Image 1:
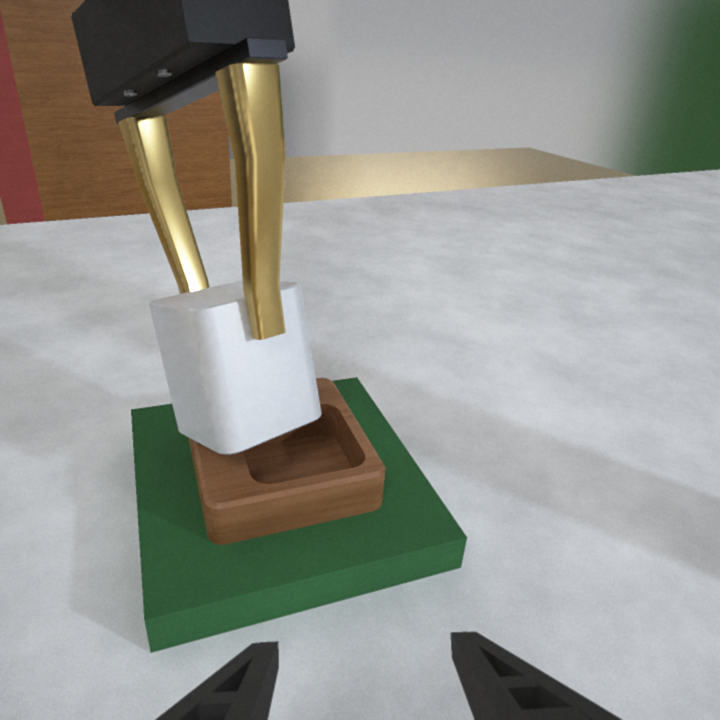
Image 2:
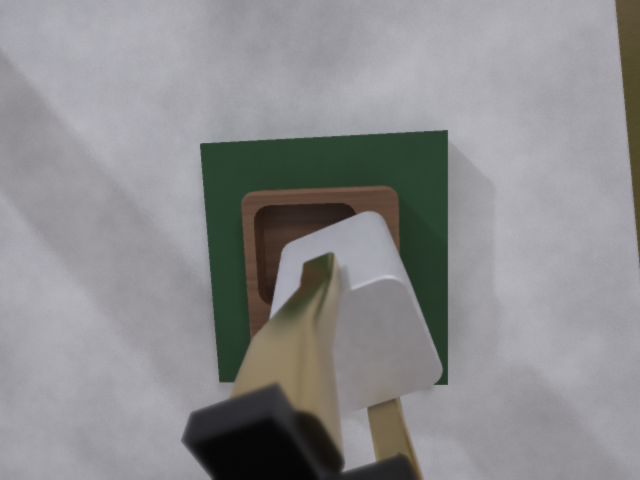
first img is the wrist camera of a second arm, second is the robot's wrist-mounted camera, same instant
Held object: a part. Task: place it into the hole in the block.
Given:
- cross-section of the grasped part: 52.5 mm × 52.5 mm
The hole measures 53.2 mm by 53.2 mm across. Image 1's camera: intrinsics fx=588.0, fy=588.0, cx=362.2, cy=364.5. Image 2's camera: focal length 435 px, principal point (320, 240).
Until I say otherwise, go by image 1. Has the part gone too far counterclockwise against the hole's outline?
Yes

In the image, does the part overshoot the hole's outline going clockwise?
No.

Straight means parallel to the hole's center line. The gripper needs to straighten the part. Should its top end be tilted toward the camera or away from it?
toward
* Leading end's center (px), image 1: (250, 423)
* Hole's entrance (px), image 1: (298, 439)
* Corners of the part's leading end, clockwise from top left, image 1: (175, 430), (267, 396), (326, 415), (227, 457)
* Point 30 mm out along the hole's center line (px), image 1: (298, 386)
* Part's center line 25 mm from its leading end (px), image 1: (239, 372)
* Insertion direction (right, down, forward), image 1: [-0.06, 0.87, 0.50]
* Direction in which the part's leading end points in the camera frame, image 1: [0.13, 0.95, 0.28]
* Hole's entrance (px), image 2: (306, 255)
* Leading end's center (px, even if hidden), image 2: (347, 271)
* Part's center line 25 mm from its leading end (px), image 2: (350, 299)
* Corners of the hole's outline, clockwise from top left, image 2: (252, 205), (356, 202), (359, 305), (259, 306)
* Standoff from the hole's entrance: 9 mm
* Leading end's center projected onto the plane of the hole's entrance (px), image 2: (348, 267)
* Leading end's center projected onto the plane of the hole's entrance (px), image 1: (250, 439)

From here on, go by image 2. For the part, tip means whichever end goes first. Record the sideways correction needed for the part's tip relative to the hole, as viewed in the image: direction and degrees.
Right, 6°
